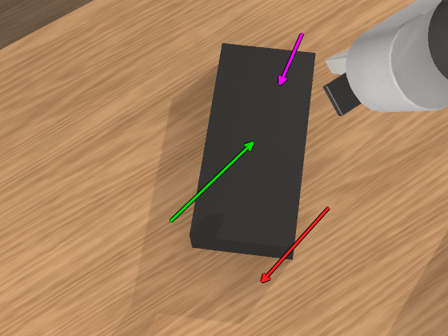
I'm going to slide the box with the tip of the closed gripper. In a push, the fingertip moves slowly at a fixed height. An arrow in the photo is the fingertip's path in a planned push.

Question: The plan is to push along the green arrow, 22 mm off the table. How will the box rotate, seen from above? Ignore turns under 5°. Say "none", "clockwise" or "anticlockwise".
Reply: anticlockwise
